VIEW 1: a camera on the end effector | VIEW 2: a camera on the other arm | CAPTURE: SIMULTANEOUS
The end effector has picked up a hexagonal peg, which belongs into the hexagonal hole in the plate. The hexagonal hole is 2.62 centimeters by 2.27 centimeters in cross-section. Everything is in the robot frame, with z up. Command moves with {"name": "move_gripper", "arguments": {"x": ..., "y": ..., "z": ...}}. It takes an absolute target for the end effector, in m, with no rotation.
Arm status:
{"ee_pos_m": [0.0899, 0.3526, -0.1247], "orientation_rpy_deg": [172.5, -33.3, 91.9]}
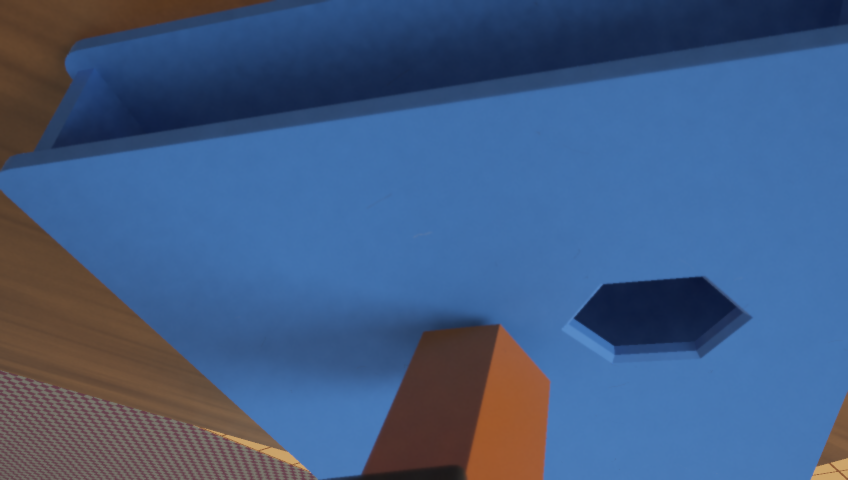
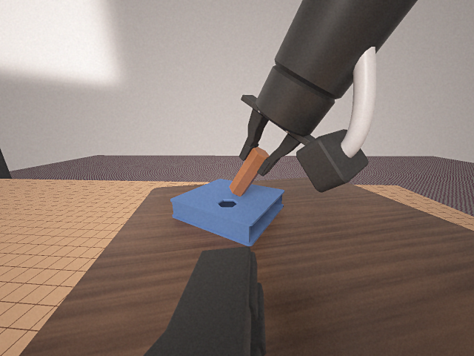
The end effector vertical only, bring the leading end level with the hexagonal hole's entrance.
{"name": "move_gripper", "arguments": {"x": 0.0899, "y": 0.3526, "z": -0.1313}}
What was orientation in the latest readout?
[172.5, -33.3, 91.9]
